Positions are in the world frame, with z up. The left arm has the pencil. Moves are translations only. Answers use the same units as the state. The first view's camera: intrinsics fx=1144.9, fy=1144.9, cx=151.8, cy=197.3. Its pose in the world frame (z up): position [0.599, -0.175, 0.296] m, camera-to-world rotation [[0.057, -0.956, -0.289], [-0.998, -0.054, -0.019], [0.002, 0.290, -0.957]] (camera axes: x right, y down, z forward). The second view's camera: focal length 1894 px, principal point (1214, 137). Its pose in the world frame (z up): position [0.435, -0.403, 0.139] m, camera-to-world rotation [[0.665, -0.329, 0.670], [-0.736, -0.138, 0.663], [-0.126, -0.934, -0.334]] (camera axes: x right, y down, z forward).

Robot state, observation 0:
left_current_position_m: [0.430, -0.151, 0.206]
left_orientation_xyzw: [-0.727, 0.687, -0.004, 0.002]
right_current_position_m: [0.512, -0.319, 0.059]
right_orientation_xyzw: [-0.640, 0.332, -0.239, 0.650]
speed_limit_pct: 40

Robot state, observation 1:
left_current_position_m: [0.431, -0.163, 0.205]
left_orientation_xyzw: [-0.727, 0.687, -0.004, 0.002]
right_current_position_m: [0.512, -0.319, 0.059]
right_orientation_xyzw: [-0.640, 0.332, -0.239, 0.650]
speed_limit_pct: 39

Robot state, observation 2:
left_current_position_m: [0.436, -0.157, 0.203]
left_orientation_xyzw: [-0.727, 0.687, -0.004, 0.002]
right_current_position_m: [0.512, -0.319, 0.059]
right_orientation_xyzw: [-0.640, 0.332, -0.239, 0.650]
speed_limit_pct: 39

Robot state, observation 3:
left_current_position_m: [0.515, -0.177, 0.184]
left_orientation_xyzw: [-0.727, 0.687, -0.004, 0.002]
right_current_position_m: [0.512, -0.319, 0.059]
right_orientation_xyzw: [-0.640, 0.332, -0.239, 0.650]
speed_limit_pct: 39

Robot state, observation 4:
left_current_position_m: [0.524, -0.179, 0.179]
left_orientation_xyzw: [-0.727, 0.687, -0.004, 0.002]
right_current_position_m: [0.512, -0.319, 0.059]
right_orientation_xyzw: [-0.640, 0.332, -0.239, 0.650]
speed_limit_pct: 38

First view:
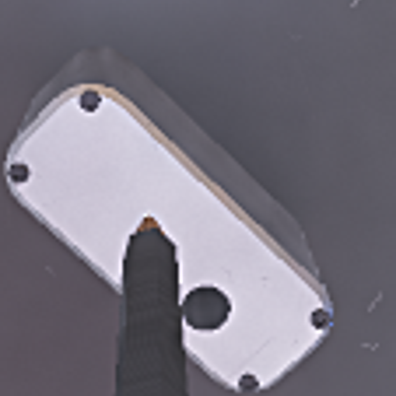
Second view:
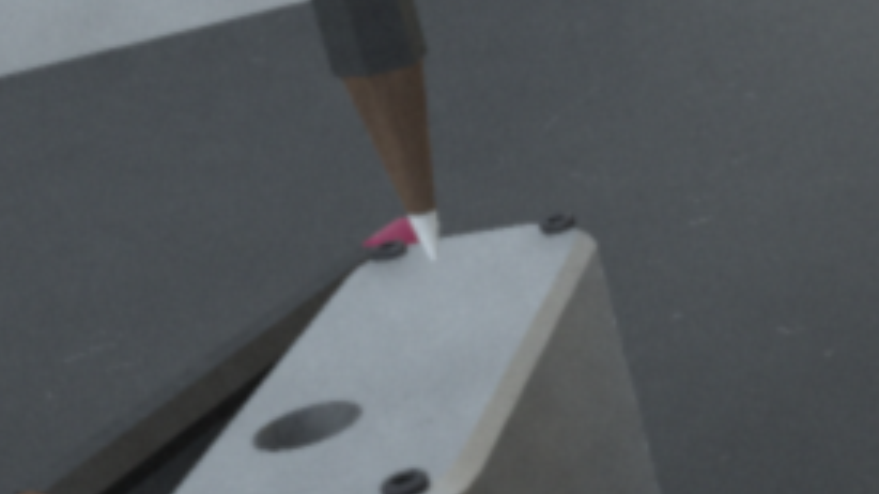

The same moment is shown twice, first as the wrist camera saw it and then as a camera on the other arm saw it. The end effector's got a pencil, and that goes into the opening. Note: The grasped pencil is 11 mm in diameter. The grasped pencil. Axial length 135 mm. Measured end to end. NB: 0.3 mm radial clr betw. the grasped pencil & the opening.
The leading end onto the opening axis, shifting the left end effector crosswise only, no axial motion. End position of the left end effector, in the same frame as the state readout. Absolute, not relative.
[0.500, -0.193, 0.179]
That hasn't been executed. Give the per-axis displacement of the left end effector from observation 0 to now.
[0.094, -0.028, -0.027]
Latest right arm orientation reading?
[-0.640, 0.332, -0.239, 0.650]
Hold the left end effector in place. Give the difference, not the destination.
[0.000, 0.000, 0.000]
